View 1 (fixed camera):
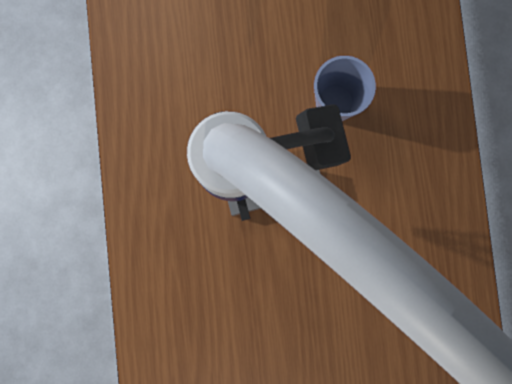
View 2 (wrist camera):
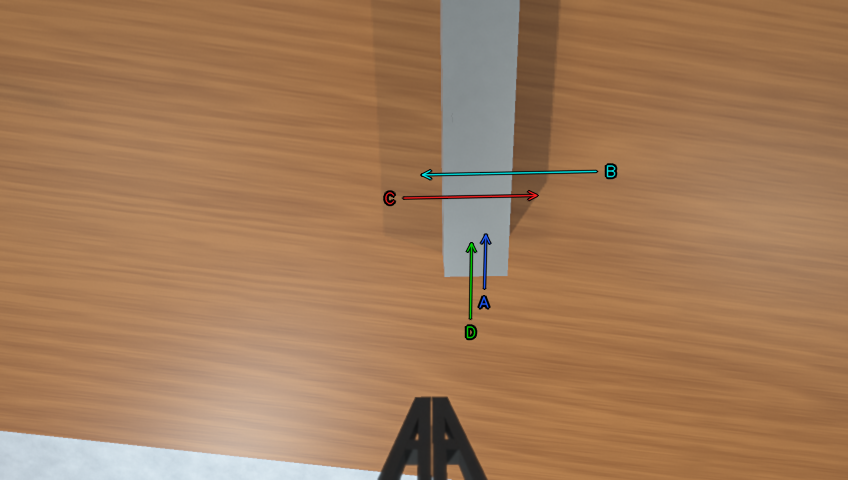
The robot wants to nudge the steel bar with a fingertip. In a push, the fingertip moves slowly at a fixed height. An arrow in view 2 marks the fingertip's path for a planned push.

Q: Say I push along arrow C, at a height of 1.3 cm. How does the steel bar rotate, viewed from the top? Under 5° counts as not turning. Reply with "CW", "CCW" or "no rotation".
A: CCW
